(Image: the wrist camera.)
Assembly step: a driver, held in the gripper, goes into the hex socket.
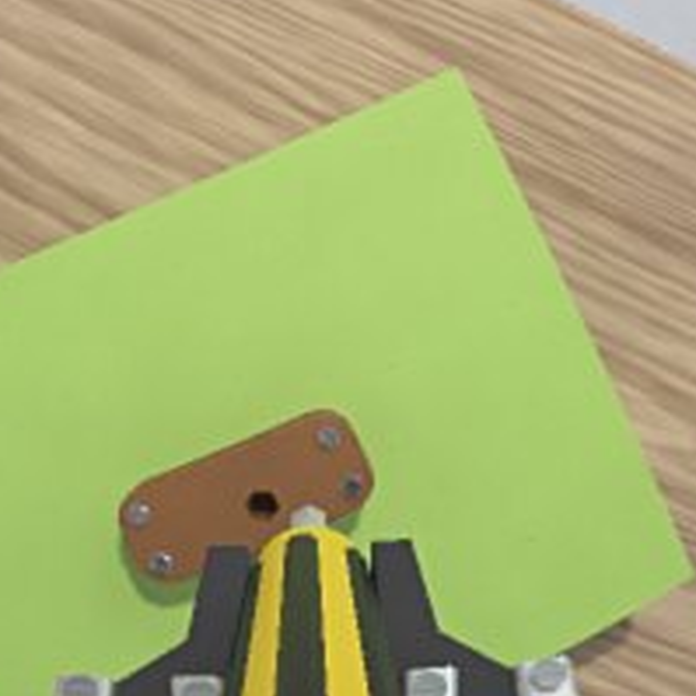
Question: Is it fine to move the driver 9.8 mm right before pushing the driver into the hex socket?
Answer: Not yet. That move goes the wrong way. Swing the driver's rear end 3° up in the image, pivoting on its leading end. Turn it 22° counterclockwise, as seen from its rear end. Shift the driver 9.8 mm left. Then push it straight in.
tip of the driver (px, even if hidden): (308, 522)
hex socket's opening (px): (262, 506)

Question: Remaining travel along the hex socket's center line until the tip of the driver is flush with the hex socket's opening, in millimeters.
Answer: Unclear from nearly end-on: roughly 5 to 25 mm. A side view would settle it.
